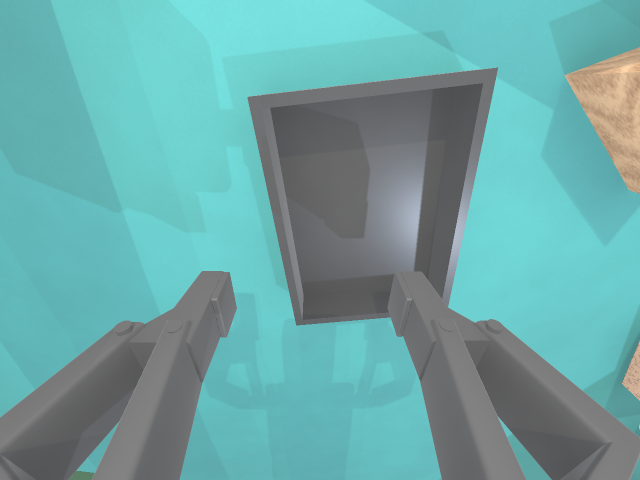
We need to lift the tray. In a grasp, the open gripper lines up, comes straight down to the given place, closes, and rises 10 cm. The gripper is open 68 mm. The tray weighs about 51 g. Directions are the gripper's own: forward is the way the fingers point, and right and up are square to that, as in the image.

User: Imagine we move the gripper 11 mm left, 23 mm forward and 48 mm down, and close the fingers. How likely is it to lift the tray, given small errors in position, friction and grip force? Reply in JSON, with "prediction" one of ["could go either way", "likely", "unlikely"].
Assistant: {"prediction": "unlikely"}
